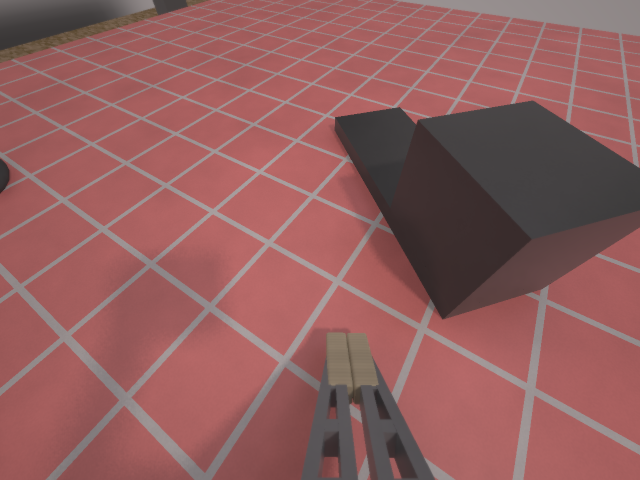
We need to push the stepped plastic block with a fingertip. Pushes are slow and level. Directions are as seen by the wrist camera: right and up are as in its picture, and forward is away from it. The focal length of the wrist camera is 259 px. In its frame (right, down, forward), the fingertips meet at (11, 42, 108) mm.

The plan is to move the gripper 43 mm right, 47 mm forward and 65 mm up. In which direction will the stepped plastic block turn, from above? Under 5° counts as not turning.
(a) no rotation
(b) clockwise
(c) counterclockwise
b

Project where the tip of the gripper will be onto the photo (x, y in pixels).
(409, 201)

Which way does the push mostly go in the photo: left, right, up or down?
up

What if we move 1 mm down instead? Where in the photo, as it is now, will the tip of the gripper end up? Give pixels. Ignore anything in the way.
(345, 343)

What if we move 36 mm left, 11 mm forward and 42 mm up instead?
(265, 239)

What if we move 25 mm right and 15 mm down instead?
(406, 376)
